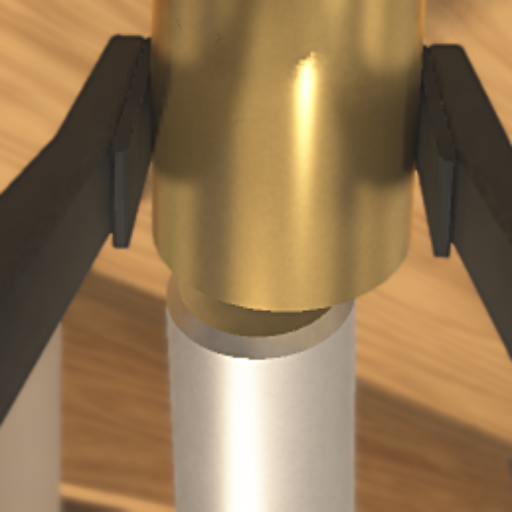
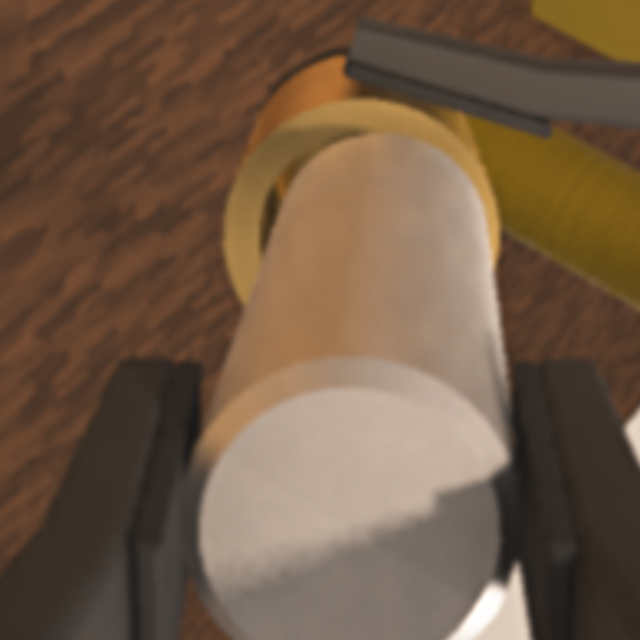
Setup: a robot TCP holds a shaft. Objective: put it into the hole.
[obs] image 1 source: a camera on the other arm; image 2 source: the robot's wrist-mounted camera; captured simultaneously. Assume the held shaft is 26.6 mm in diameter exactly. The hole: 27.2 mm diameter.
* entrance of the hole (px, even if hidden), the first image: (281, 221)
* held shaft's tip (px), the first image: (260, 276)
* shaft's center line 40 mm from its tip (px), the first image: (265, 506)
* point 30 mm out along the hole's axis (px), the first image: (276, 404)
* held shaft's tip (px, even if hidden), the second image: (382, 232)
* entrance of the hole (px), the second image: (361, 235)
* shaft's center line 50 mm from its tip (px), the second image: (368, 362)
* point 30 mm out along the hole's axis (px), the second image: (361, 296)
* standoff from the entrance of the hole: 7.3 mm
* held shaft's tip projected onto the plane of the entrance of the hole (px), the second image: (381, 219)
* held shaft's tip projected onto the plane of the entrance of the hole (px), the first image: (261, 229)

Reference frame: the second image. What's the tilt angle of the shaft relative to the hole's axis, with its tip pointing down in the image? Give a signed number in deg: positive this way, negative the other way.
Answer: -1

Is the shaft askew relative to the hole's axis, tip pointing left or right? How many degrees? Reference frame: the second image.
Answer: right, 2°

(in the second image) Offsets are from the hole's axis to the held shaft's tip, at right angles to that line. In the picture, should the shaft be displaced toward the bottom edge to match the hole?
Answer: Yes

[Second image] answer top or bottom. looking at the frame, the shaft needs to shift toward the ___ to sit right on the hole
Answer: bottom

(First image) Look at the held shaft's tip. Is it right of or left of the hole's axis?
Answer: left
